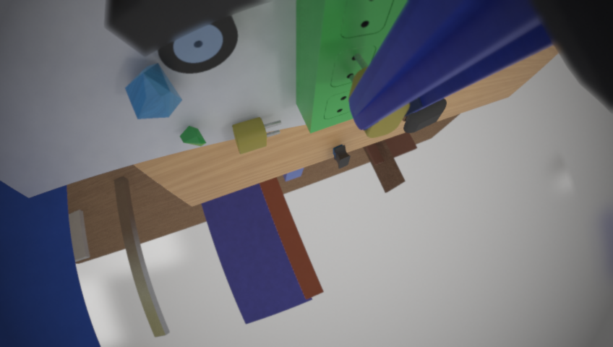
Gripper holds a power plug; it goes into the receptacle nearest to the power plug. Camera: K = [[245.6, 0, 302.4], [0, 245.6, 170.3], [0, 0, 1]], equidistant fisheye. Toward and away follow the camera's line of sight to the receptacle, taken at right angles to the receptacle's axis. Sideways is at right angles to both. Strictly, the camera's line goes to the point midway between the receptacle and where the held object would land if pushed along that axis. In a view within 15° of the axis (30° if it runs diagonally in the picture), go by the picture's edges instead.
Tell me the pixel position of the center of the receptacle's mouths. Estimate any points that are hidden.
(352, 67)
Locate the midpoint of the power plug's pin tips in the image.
(354, 66)
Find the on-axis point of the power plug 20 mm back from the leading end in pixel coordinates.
(368, 87)
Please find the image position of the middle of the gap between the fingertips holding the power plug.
(379, 108)
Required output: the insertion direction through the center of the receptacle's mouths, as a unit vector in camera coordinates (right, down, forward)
[-0.38, -0.89, 0.27]
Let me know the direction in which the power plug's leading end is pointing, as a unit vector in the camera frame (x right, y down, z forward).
[-0.31, -0.87, 0.39]
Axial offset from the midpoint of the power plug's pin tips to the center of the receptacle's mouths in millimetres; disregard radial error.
1 mm
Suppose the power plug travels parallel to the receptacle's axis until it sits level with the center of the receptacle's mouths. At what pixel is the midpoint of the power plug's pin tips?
(353, 64)
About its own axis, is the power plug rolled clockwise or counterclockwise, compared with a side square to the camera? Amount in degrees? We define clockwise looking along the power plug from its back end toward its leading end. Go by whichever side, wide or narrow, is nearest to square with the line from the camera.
34.2° clockwise
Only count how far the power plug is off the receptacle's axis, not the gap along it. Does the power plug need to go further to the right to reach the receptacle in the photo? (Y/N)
N
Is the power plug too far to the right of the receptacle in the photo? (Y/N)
Y
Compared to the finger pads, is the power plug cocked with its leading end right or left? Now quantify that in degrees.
0.0°
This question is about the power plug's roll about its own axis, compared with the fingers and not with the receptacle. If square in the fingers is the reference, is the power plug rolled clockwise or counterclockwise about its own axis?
Clockwise
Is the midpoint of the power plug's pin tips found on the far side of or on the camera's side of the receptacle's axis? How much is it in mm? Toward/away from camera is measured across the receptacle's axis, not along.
2 mm to the camera's side
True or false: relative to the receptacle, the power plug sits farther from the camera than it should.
False
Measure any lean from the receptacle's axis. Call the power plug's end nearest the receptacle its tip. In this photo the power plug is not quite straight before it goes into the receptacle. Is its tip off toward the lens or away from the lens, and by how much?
Away from the lens, 7.7°
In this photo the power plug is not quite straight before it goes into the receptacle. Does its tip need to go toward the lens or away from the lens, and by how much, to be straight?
Toward the lens, 7.7°
